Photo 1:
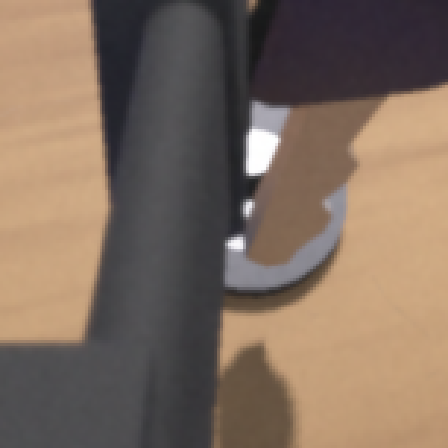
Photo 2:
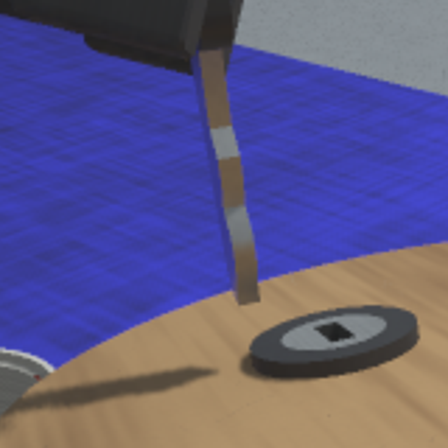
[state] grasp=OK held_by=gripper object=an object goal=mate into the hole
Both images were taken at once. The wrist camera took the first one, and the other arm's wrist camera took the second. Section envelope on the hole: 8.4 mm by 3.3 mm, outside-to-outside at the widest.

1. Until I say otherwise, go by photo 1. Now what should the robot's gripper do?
Swing the object's tail end 4 degrees left and 2 degrees to the near side, pivoting on its tip. Twist it 2 degrees counterclockwise, as seen from its tail end. Shift the object 4 mm left and 9 mm to the far side. Then push it straight in.
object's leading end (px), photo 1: [273, 253]
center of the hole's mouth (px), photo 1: [249, 188]
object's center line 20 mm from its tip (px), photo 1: [318, 154]
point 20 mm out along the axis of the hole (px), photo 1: [273, 94]
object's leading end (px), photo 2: [248, 301]
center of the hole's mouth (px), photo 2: [334, 332]
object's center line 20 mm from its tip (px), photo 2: [222, 147]
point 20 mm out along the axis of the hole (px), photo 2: [309, 184]
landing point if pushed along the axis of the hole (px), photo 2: [257, 349]
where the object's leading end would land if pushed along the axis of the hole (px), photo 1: [265, 279]
